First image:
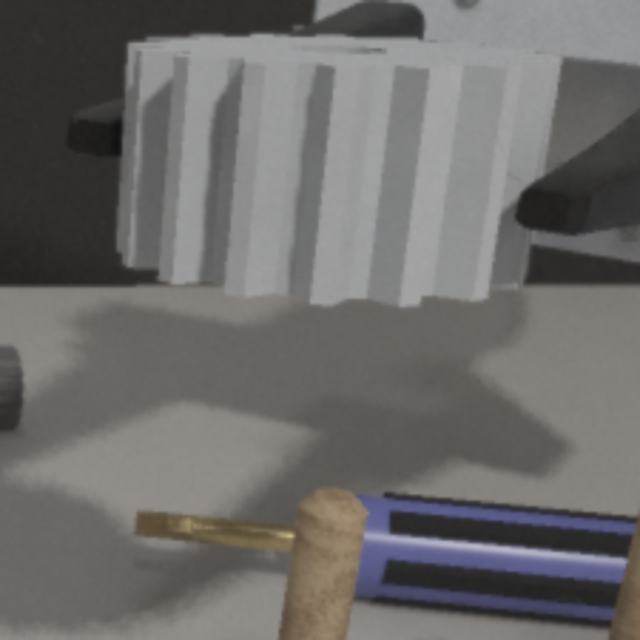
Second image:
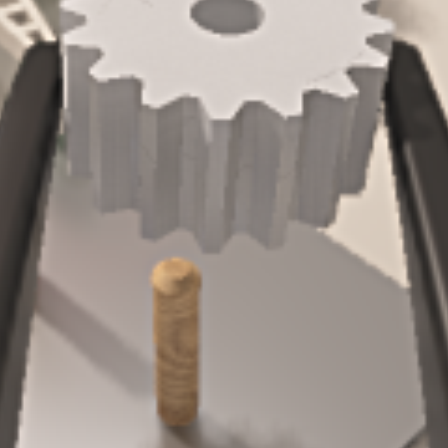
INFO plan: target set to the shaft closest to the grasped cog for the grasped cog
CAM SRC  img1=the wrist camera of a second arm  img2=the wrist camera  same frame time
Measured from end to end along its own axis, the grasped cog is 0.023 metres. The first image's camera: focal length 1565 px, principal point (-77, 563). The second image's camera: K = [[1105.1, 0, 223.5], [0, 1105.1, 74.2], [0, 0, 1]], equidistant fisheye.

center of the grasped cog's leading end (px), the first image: (316, 260)
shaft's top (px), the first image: (335, 494)
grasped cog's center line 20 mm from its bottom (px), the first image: (336, 75)
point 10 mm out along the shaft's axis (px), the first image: (348, 412)
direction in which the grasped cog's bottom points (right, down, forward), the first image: [-0.01, 0.92, 0.38]
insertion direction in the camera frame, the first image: [-0.05, 0.92, 0.38]
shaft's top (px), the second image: (176, 268)
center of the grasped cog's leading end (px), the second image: (218, 143)
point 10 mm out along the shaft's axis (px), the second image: (176, 225)
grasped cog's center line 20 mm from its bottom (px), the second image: (226, 30)
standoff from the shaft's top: 2.7 cm
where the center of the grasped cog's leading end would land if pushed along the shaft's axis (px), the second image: (214, 266)
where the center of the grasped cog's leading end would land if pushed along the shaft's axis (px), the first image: (283, 484)
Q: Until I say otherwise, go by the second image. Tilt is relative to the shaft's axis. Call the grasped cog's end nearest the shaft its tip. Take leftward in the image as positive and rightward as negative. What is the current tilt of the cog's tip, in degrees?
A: 2°
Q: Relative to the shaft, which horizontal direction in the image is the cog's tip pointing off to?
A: Left
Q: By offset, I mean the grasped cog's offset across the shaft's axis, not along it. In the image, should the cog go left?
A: Yes
